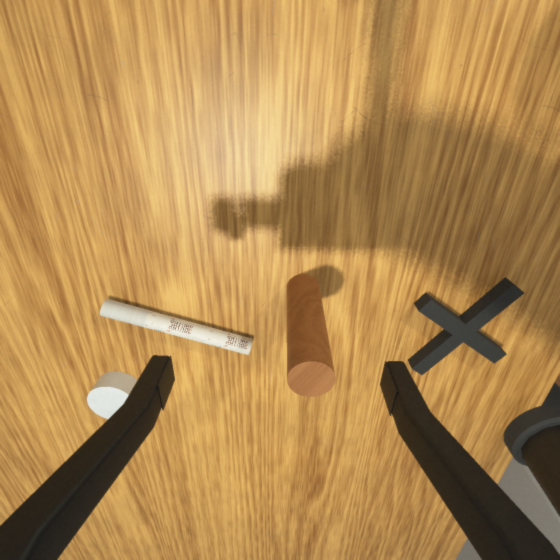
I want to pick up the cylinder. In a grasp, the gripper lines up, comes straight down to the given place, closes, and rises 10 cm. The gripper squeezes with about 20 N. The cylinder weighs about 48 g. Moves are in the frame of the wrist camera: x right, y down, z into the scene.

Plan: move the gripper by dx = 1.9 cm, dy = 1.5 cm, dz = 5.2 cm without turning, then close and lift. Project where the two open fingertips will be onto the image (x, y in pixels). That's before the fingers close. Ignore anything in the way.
(228, 370) and (387, 374)

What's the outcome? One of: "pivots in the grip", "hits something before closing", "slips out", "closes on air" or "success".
success

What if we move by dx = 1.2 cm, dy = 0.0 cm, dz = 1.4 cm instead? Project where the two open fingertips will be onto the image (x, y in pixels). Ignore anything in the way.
(203, 361) and (396, 365)

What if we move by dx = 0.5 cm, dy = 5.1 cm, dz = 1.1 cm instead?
(189, 461) and (385, 466)

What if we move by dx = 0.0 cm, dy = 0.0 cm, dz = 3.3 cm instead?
(190, 353) and (365, 357)

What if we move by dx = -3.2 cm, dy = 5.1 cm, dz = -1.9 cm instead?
(84, 497) and (320, 503)

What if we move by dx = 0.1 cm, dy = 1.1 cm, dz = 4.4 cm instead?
(197, 367) and (362, 371)

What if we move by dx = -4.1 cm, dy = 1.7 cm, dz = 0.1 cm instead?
(88, 402) and (296, 407)

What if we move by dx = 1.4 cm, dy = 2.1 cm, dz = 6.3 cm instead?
(223, 375) and (374, 379)

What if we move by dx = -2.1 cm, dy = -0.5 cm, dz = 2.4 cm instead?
(148, 347) and (330, 352)
